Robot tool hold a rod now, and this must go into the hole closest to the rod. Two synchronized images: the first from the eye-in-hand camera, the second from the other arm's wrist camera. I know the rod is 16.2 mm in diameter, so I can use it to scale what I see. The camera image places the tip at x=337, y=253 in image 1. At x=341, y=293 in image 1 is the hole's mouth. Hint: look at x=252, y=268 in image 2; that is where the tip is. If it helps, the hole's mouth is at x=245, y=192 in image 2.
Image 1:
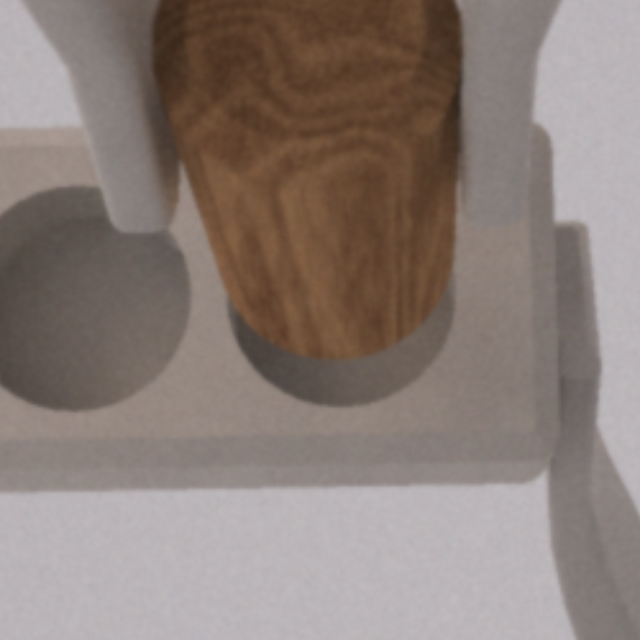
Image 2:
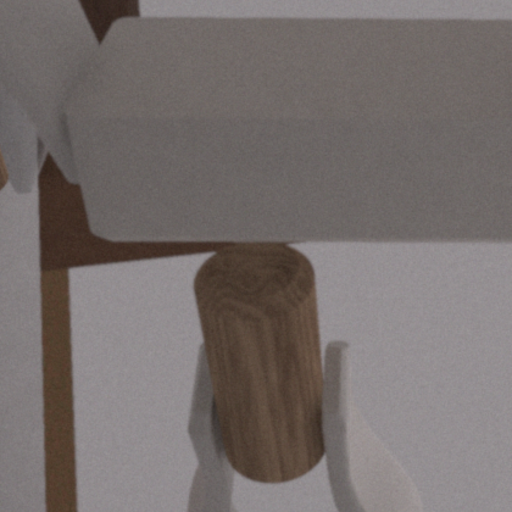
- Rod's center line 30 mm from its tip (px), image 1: x=313, y=89
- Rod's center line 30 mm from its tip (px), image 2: x=273, y=415
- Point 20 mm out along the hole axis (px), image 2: x=257, y=316
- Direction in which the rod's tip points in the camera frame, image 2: [0.00, -0.74, -0.67]
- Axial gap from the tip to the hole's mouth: 0.012 m
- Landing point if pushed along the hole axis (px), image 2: x=244, y=191
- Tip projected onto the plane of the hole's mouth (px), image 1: x=342, y=289
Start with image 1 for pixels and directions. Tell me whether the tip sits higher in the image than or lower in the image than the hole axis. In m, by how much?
0.000 m
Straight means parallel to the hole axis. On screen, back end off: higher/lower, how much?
Higher, 4.7°
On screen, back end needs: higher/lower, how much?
Lower, 4.7°
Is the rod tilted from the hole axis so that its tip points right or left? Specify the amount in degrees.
Right, 0.7 degrees
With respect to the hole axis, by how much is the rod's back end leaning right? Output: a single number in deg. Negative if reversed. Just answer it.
-0.7
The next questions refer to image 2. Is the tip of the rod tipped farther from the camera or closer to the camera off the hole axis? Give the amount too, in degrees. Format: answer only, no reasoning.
Closer, 4.5 degrees
